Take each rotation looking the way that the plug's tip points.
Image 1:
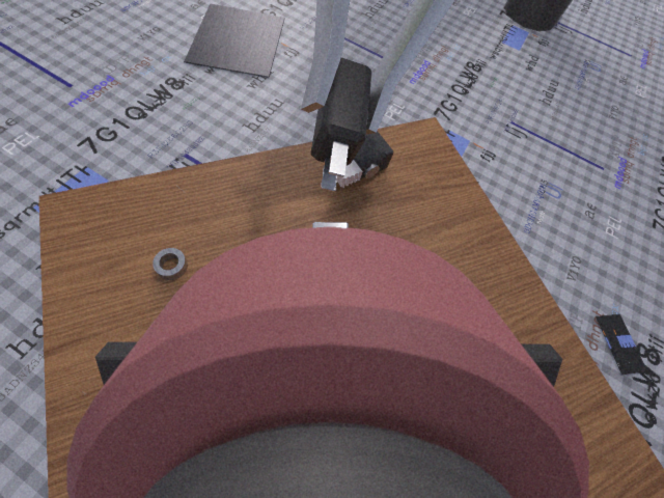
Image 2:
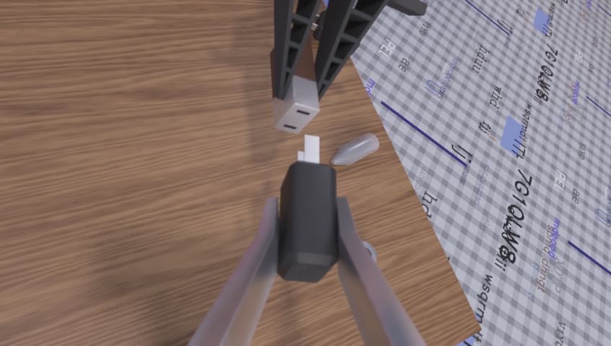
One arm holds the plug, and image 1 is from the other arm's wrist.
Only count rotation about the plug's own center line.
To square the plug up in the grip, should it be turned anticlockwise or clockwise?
Anticlockwise
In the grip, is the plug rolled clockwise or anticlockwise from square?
Clockwise
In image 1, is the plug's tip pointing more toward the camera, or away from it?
Toward
